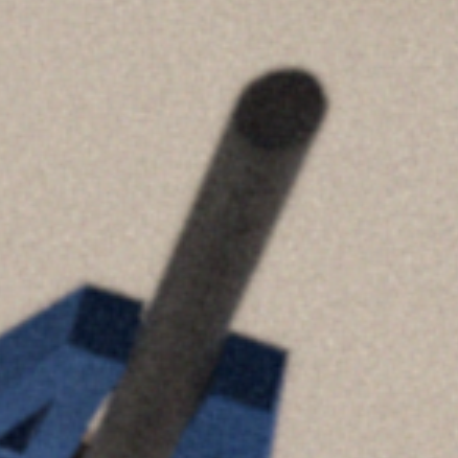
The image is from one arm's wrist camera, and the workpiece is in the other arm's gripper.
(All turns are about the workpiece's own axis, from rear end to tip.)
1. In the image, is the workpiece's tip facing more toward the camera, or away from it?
toward
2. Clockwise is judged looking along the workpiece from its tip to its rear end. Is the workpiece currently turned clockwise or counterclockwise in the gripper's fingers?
clockwise
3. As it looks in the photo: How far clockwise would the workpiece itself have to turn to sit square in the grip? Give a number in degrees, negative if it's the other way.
-18
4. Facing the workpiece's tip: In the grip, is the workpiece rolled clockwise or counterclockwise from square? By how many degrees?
clockwise, 18°
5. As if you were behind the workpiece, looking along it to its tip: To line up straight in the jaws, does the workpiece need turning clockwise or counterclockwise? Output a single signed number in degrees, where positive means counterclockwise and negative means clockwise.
-18
